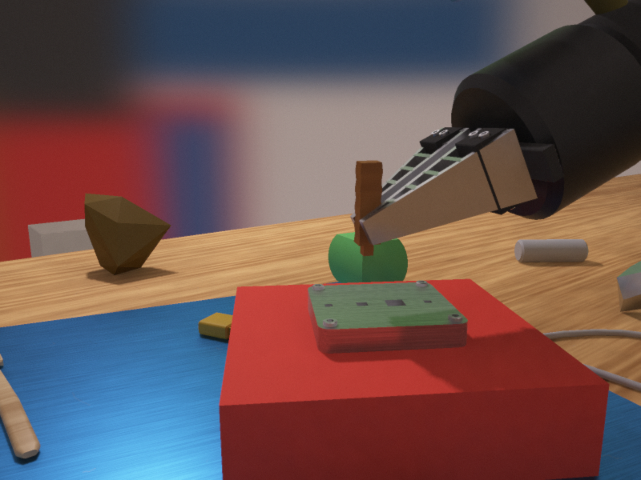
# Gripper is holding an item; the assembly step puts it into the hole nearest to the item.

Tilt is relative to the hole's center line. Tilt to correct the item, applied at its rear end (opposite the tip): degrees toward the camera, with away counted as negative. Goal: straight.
-4°

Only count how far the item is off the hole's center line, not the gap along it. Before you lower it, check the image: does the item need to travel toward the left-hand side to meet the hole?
Yes

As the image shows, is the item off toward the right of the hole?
Yes
